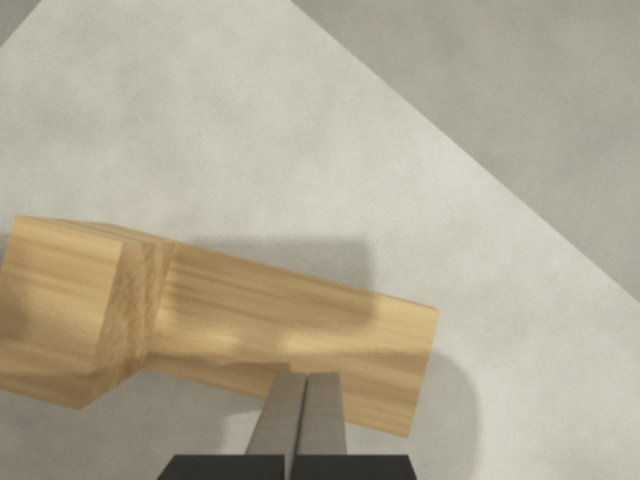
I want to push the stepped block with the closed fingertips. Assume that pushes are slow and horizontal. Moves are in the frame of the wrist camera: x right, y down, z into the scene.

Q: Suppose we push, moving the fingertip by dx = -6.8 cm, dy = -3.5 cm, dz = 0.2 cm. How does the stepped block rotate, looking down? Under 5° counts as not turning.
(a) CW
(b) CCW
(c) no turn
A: c
